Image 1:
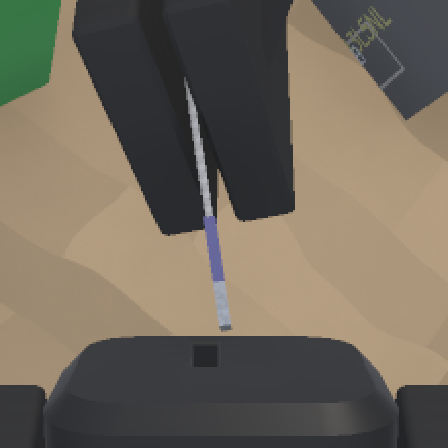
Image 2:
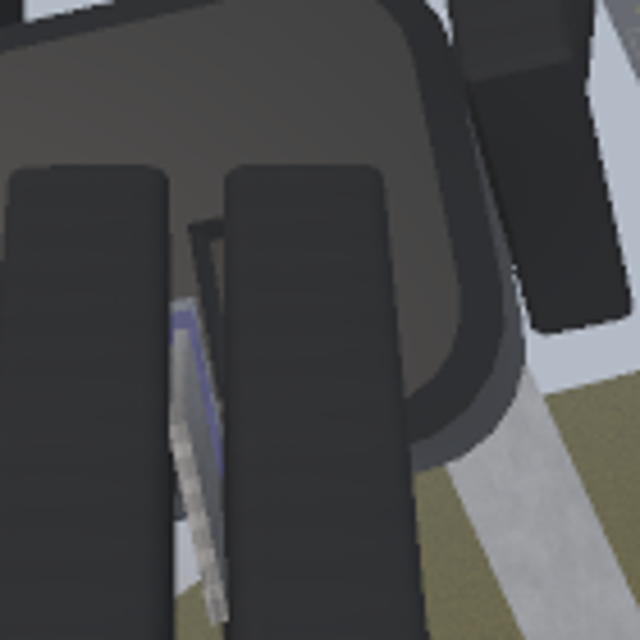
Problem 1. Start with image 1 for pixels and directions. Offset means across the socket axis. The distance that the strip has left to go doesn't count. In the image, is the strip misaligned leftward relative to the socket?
No
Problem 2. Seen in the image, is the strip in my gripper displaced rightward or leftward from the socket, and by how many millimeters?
Rightward, 2.0 mm
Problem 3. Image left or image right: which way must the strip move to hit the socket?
Image left
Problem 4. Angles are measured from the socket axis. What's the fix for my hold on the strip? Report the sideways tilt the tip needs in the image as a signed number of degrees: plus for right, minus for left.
-8°
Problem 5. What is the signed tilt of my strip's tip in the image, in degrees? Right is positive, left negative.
8°
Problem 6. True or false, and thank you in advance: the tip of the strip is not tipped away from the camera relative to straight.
True
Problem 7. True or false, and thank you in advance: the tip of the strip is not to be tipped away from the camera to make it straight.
False
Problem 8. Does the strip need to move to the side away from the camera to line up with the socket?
No
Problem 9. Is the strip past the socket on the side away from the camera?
Yes
